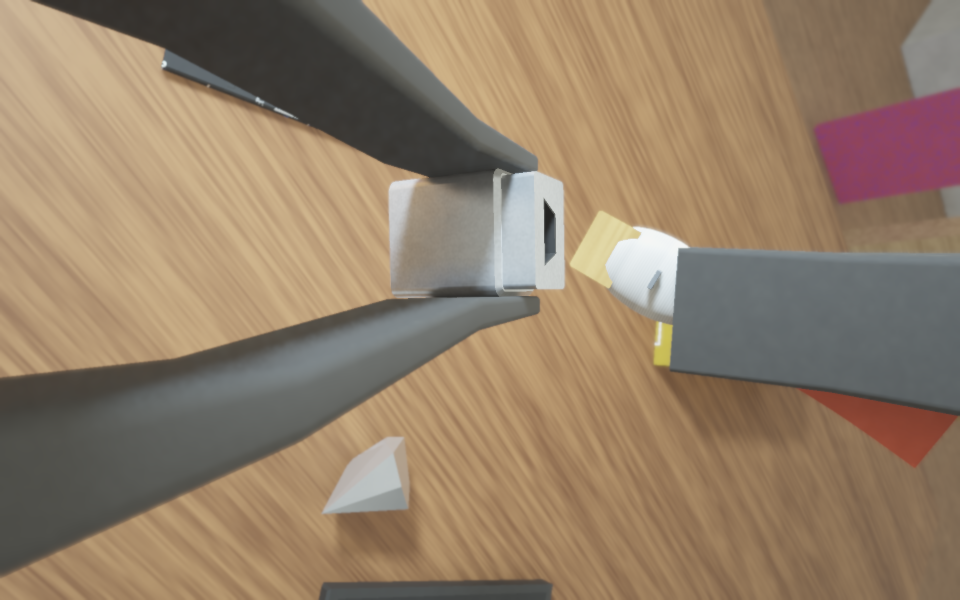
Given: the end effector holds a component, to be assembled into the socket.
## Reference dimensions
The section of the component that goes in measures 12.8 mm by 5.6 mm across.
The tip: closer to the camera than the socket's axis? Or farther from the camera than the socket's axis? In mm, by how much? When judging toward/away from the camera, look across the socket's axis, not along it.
closer, 1.2 mm
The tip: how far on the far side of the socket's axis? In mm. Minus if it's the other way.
-1.2
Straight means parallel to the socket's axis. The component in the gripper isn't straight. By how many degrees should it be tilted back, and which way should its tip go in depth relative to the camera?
5°, tip away from the camera
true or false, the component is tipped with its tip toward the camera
true
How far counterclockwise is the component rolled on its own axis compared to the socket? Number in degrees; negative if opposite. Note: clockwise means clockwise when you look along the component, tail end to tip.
+3
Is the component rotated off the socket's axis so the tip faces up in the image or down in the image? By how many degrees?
up, 32°
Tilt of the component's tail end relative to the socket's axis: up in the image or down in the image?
down
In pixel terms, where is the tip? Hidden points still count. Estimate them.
(587, 237)
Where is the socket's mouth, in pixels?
(550, 232)
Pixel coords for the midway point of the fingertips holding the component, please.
(677, 306)
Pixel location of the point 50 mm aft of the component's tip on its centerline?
(822, 370)
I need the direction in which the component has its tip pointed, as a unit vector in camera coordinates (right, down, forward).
[-0.80, -0.52, 0.30]
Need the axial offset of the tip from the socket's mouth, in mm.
8.7 mm
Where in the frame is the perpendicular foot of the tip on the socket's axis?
(588, 230)
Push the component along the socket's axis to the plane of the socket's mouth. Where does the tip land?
(548, 240)
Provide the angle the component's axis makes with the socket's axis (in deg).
33°
